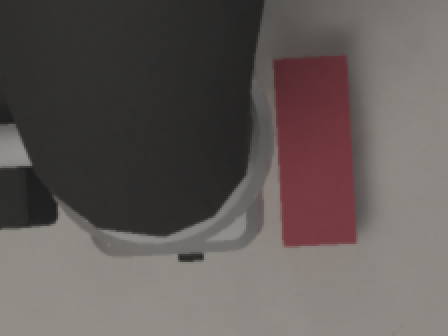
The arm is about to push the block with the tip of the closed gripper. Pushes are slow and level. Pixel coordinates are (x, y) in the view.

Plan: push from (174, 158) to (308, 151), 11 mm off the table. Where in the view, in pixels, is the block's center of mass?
(315, 151)

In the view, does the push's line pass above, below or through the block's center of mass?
Through it

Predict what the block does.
It slides along with almost no turn.
